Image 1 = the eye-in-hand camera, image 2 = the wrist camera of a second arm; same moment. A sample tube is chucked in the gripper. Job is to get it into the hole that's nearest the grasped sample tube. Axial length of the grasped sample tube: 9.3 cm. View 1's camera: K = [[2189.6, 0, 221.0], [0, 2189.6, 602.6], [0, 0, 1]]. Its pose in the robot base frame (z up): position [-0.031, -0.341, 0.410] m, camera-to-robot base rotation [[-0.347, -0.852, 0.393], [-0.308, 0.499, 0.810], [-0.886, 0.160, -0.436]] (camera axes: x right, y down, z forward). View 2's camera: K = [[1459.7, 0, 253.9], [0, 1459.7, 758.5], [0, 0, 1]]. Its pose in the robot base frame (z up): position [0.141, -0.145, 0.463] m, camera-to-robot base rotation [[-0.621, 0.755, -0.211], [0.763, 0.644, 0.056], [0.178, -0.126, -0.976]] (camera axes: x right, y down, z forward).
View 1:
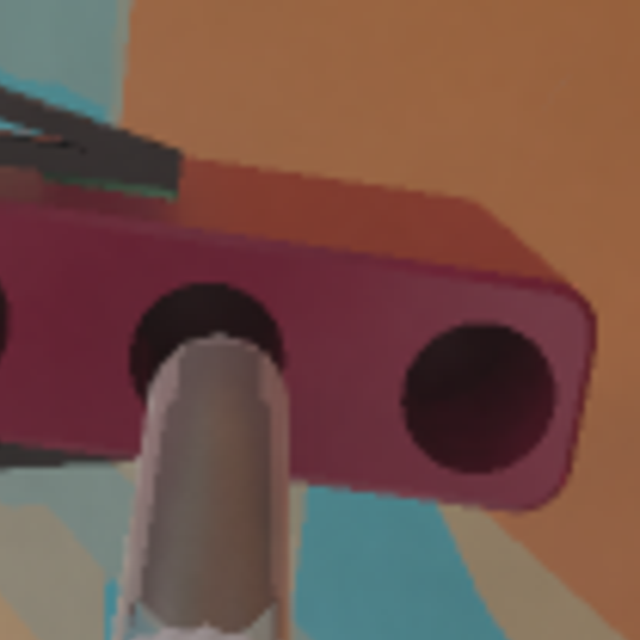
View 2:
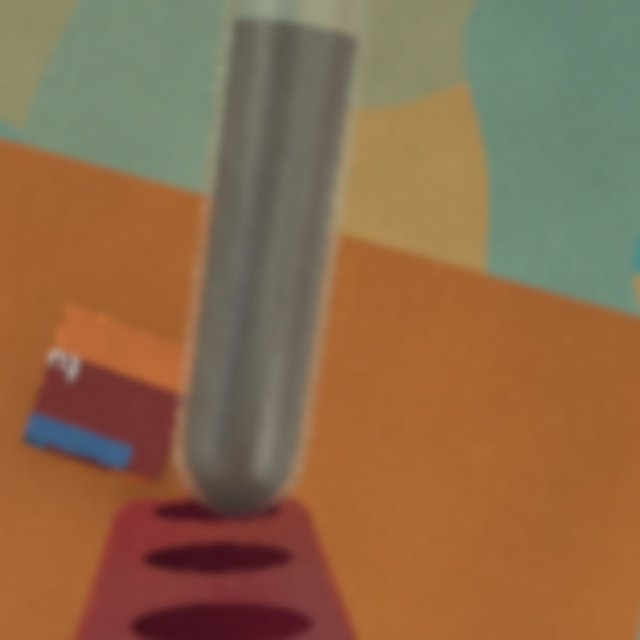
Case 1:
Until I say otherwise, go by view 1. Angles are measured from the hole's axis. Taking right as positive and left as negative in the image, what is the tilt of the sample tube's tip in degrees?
3°
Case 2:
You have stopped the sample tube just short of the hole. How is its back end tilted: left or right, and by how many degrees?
Left, 3°
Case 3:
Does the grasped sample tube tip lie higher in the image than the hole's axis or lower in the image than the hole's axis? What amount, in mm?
2 mm lower
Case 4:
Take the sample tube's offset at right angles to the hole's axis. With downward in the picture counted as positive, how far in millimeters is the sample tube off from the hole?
+2 mm
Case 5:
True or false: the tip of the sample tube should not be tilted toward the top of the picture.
True
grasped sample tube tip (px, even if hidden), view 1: (220, 383)
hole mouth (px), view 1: (207, 360)
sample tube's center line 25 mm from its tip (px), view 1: (214, 467)
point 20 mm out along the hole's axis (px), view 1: (210, 396)
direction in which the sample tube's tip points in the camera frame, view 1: [0.02, -0.43, 0.90]
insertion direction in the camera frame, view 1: [-0.02, -0.29, 0.96]
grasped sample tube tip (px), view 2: (231, 514)
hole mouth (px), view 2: (218, 557)
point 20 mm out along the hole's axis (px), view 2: (215, 380)
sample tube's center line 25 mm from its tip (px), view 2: (261, 291)
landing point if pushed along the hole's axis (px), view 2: (231, 554)
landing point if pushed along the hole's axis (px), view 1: (219, 375)
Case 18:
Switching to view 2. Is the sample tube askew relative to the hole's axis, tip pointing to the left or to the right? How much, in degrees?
9 deg left
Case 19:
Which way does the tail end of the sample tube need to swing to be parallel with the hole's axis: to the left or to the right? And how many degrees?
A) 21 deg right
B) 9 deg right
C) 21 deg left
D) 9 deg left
D
